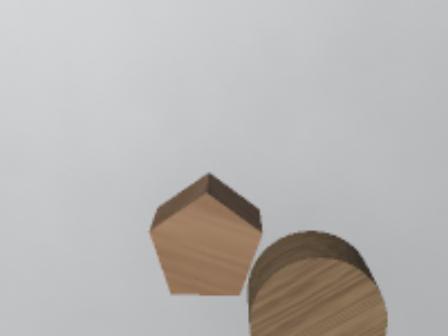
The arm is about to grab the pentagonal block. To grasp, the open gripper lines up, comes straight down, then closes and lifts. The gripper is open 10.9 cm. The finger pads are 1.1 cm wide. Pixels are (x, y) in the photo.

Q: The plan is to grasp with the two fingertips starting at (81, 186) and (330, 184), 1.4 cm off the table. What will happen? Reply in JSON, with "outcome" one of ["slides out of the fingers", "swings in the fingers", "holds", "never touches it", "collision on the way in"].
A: {"outcome": "slides out of the fingers"}
